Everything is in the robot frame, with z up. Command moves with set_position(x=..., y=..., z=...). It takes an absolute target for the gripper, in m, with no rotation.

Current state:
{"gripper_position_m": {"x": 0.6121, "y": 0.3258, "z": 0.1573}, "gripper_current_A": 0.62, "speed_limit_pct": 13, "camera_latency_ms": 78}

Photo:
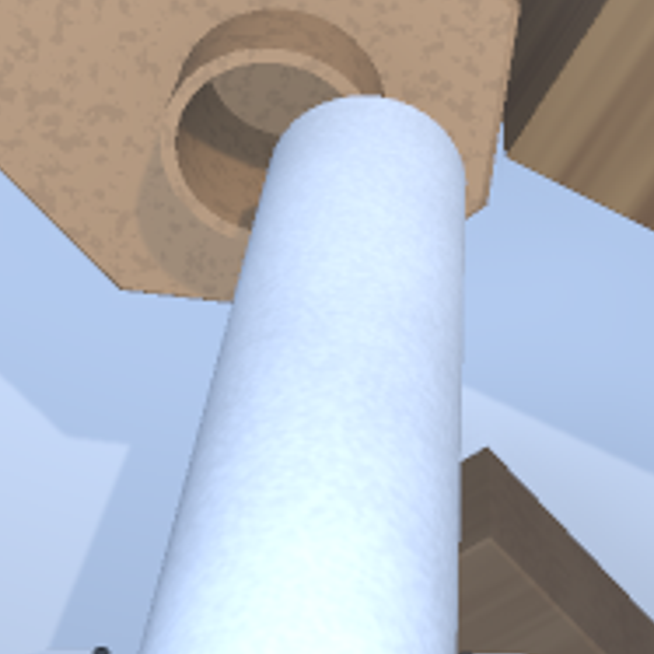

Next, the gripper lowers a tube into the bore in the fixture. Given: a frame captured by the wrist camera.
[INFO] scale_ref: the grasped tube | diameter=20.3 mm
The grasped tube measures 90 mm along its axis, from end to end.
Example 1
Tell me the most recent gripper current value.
0.62 A

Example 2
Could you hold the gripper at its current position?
set_position(x=0.6121, y=0.3258, z=0.1573)

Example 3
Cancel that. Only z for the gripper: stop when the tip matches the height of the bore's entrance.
set_position(x=0.6121, y=0.3258, z=0.1499)
